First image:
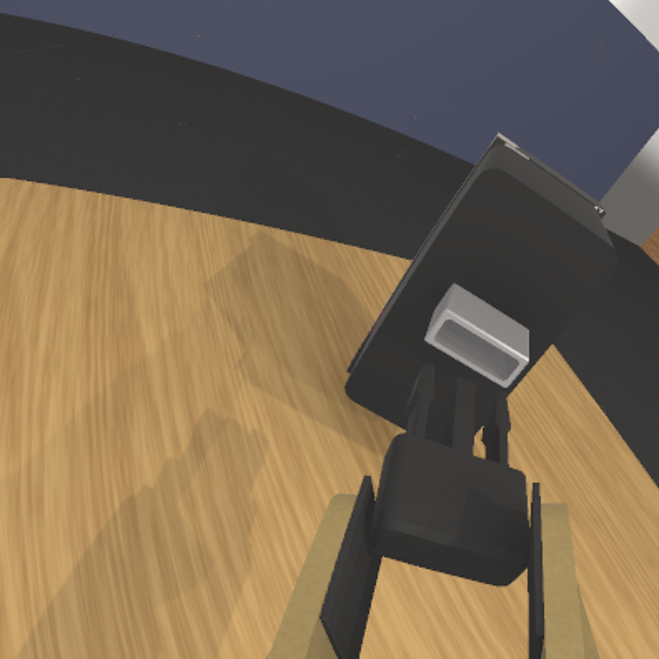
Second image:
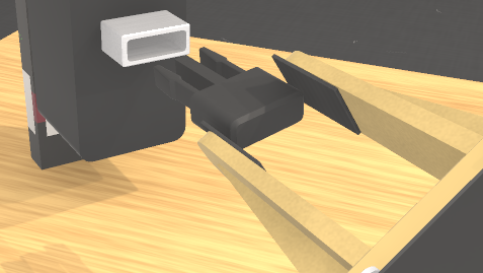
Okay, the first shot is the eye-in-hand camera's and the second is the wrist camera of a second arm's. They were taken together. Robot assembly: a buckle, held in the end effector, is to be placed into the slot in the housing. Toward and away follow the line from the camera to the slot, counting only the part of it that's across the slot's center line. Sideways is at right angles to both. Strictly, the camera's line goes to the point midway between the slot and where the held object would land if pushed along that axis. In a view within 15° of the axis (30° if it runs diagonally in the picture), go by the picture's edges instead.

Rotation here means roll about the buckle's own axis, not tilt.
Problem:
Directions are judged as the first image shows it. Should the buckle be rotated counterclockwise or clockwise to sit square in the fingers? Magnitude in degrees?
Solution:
26° counterclockwise

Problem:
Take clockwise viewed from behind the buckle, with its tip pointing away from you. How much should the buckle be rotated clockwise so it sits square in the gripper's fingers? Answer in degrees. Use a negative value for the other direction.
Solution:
-26
